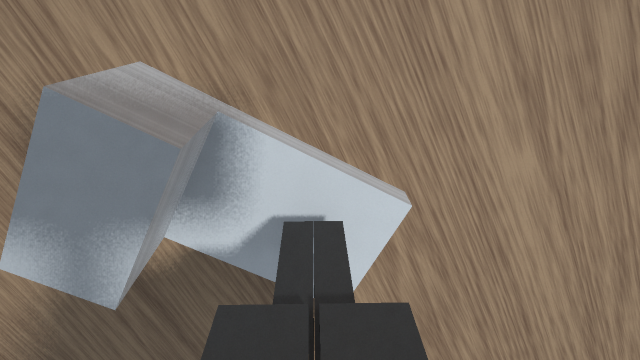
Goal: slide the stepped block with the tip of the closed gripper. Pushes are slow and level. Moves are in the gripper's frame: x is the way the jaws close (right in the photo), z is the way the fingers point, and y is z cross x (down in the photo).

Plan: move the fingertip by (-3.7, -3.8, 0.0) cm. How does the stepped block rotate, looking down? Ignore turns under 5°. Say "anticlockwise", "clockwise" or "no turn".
anticlockwise

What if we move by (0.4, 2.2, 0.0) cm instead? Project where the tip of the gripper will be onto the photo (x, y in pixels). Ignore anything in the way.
(325, 306)

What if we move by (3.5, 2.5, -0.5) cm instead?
(418, 323)

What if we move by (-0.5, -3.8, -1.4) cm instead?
(294, 151)
